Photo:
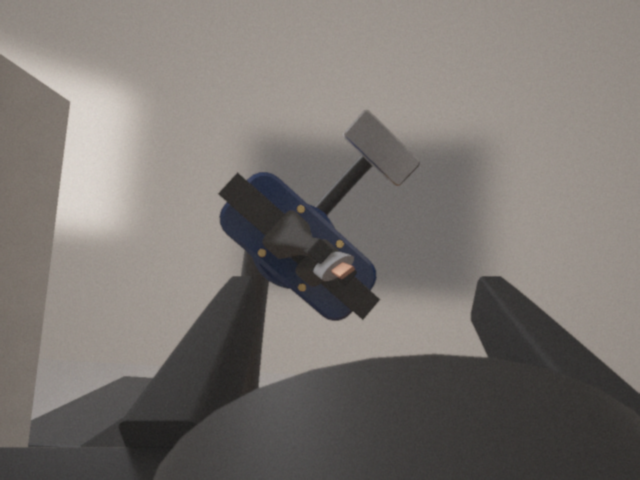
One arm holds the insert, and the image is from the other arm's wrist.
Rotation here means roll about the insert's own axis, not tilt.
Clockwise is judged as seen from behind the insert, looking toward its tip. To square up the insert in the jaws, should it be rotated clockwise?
yes
